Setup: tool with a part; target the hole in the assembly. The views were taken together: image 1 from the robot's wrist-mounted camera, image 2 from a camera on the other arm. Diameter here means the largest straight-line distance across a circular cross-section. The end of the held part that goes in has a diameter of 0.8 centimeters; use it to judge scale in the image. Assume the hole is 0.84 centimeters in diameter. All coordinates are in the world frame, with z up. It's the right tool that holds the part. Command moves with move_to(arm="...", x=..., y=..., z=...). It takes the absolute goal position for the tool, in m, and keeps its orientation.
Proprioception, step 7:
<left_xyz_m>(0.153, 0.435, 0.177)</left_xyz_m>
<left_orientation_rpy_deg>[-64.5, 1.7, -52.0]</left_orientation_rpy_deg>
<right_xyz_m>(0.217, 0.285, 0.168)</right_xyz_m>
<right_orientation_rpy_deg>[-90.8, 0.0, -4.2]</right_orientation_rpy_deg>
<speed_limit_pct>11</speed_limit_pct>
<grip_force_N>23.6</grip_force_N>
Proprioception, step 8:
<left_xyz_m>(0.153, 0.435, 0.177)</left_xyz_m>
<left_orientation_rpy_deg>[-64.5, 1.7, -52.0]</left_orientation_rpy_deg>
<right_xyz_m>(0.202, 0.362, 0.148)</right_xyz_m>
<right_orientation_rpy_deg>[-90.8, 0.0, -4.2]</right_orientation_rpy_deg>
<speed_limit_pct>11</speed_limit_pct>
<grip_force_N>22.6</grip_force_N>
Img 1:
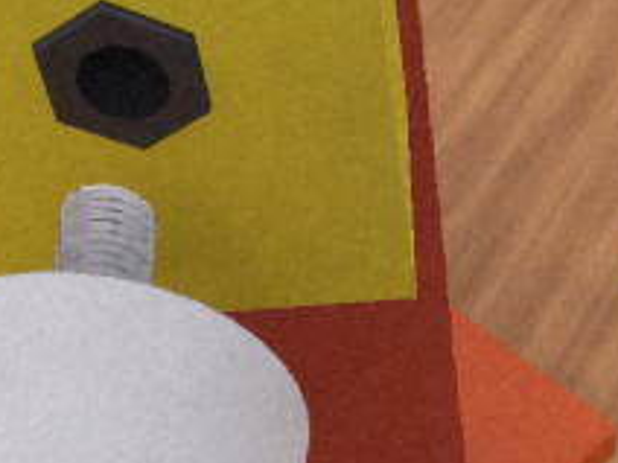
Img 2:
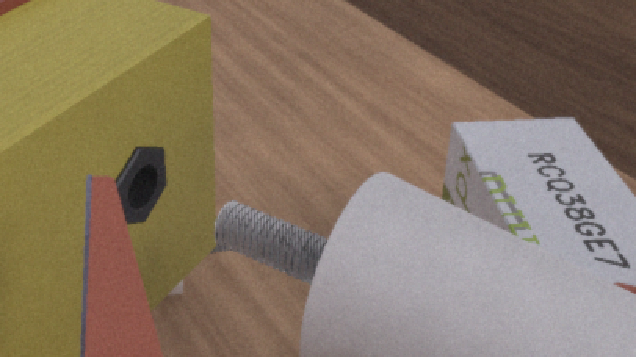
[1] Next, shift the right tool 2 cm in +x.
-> move_to(arm="right", x=0.222, y=0.362, z=0.148)
